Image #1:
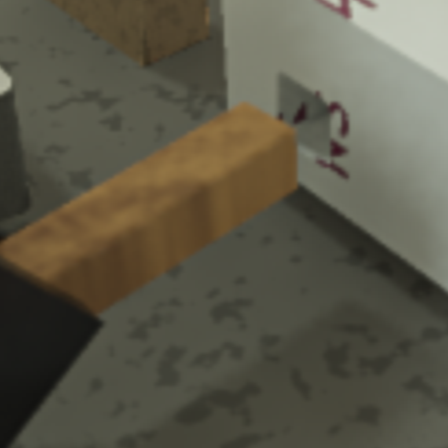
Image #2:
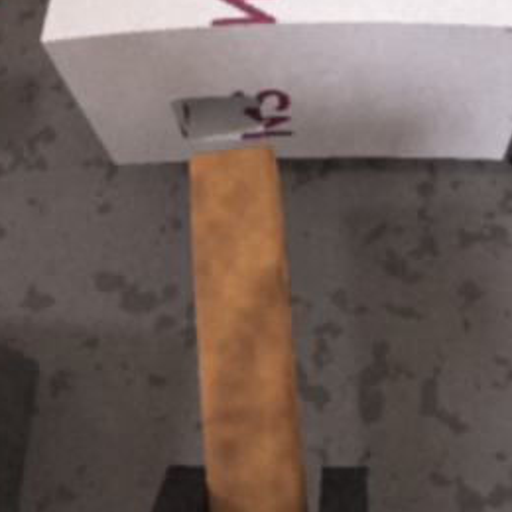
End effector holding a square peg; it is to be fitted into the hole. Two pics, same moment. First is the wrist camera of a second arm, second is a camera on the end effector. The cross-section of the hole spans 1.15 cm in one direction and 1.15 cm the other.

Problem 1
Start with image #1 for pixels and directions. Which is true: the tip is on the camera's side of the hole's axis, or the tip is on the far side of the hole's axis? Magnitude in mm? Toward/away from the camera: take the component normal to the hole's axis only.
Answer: Camera's side, 2.7 mm
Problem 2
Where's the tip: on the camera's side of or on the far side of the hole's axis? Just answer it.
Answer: Camera's side
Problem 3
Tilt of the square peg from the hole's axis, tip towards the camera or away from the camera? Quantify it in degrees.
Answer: Away, 4°
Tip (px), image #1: (272, 143)
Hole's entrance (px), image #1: (303, 119)
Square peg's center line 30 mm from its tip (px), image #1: (100, 248)
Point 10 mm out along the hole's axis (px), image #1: (246, 147)
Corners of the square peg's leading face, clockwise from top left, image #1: (246, 101), (296, 129), (298, 185), (250, 157)
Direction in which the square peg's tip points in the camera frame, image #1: [0.71, -0.49, 0.51]
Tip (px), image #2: (235, 165)
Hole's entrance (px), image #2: (219, 119)
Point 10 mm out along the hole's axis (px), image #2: (214, 186)
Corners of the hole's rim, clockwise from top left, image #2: (167, 99), (257, 94), (266, 138), (185, 141)
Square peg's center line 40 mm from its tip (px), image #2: (258, 483)
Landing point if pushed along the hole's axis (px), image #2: (238, 114)
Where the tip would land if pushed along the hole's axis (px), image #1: (315, 122)
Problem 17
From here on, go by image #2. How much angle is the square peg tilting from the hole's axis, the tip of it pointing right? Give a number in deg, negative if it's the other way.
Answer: -6
